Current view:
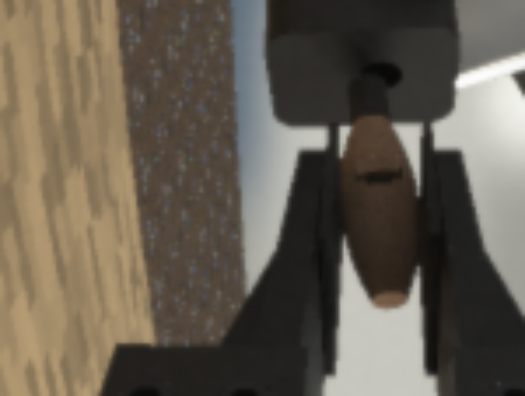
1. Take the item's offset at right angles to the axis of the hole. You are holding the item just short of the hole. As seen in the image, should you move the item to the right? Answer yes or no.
Yes

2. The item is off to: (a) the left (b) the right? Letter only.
a

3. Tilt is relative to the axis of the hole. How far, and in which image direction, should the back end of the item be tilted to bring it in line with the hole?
2° to the left

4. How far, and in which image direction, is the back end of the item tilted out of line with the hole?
2° to the right
